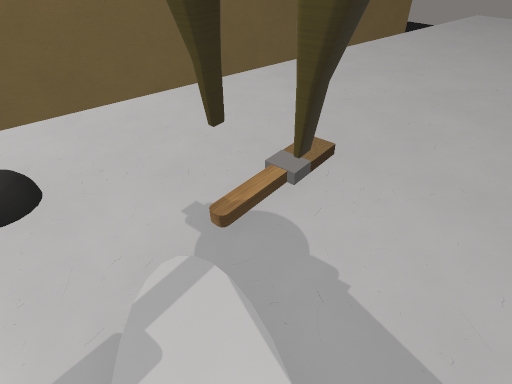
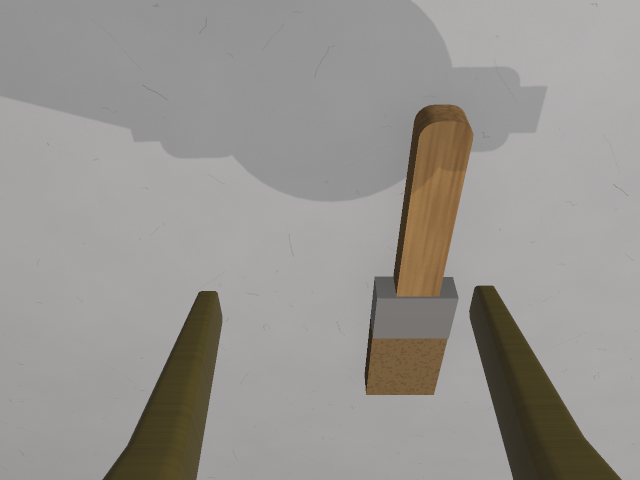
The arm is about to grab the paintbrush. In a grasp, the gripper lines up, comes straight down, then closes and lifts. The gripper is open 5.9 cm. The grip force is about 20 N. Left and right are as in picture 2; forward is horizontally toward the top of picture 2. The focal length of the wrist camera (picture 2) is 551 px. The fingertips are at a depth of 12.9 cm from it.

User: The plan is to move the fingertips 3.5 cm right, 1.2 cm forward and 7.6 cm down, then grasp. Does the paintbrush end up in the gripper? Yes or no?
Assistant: No

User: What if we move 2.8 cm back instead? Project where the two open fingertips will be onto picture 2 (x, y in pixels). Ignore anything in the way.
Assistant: (232, 377) and (452, 373)

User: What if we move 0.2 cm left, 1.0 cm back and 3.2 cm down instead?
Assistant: (232, 247) and (435, 243)
